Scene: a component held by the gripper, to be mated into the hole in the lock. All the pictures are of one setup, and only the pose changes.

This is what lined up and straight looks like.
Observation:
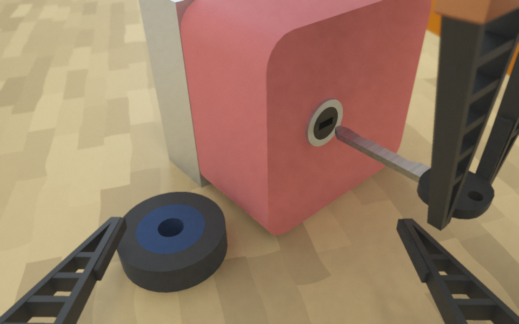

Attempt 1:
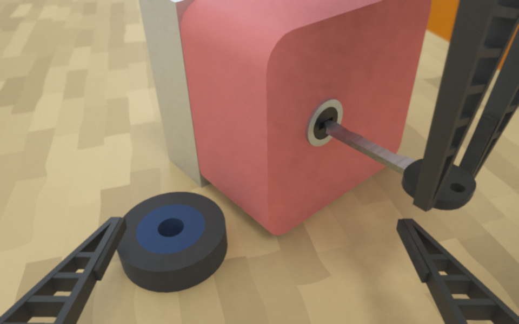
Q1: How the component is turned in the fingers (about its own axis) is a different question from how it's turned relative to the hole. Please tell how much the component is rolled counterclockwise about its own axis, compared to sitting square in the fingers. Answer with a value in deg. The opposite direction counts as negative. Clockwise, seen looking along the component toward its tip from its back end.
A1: 15

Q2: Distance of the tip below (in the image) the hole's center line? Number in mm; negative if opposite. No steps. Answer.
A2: 0

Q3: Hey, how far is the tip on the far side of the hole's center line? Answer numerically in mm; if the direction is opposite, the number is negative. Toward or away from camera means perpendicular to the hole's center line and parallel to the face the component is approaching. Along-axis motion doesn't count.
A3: 0

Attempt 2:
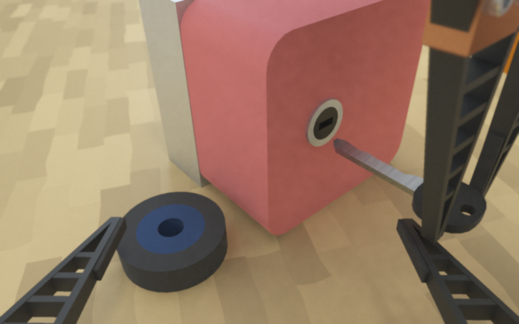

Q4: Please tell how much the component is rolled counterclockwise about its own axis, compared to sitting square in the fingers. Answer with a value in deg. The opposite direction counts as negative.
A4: 6

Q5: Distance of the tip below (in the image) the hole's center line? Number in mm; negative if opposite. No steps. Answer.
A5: 4

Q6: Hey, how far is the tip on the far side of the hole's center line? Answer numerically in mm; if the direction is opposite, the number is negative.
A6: 4

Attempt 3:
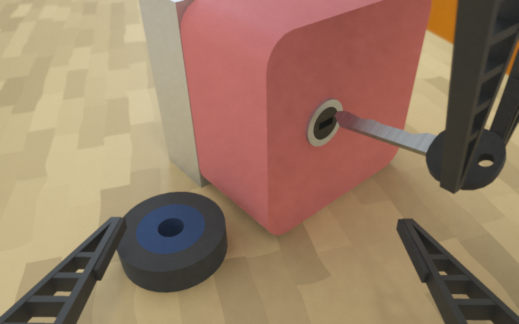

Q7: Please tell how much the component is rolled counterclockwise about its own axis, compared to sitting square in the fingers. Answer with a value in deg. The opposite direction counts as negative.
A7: 28

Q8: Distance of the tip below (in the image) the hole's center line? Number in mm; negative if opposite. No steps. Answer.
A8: -4

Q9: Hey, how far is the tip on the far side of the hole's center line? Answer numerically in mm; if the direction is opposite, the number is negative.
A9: -2

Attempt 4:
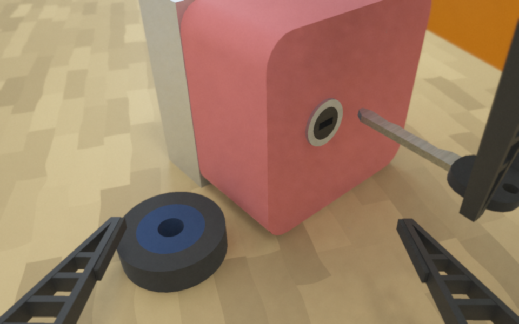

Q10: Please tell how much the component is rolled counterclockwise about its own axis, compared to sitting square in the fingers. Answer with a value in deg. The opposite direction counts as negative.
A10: 0

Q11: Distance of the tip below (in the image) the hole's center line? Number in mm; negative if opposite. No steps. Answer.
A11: -8

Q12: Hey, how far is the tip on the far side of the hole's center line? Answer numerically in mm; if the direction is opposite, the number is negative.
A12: -3

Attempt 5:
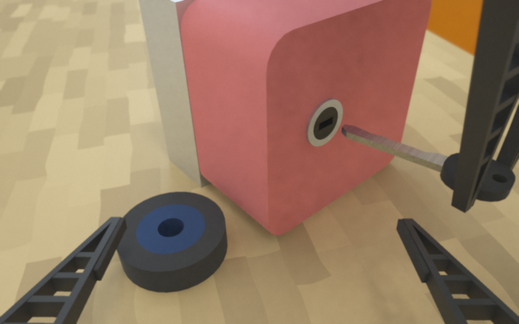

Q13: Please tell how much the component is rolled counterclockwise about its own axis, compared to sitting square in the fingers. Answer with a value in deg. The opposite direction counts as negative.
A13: -2

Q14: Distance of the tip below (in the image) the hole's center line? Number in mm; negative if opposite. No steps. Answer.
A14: -1

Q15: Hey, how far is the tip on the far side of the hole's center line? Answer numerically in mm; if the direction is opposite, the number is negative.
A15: 0

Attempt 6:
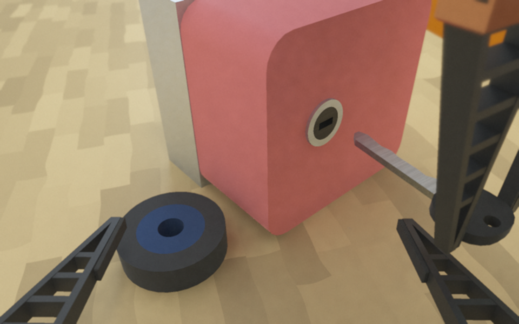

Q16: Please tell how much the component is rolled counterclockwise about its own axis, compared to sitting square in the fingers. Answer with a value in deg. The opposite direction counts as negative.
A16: 0

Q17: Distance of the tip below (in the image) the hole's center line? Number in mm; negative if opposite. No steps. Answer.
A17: -1

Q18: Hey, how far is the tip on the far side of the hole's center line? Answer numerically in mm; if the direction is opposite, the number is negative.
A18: -1

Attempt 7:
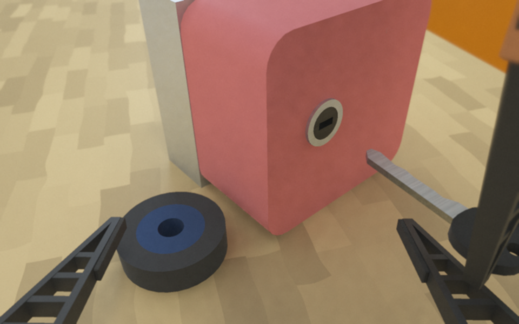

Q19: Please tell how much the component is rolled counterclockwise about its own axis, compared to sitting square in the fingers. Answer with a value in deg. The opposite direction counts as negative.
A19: 0

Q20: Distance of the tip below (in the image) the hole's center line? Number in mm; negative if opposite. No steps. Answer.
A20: 2

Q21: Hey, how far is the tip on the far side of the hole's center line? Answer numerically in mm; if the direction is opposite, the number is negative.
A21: -2
